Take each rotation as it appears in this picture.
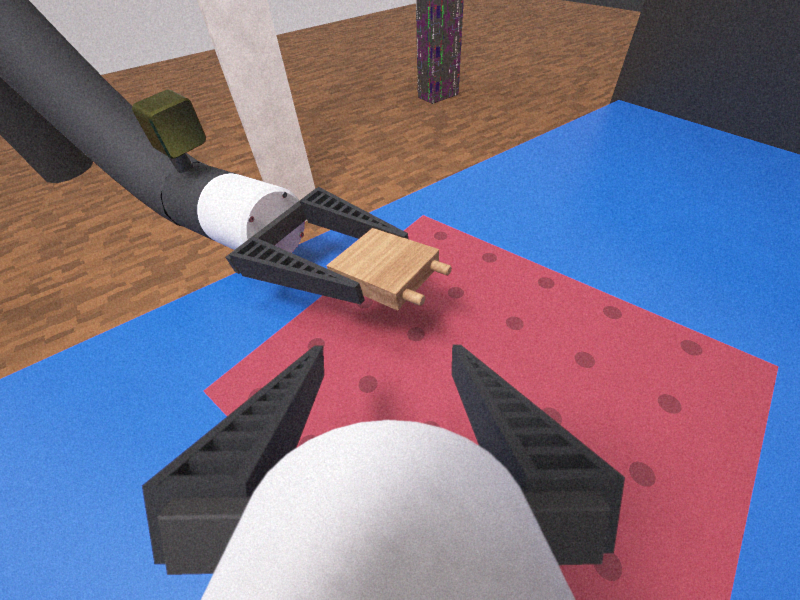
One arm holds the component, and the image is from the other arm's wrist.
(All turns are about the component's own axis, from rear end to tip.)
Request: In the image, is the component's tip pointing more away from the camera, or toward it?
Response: Toward
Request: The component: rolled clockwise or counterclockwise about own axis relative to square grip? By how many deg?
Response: 5° clockwise
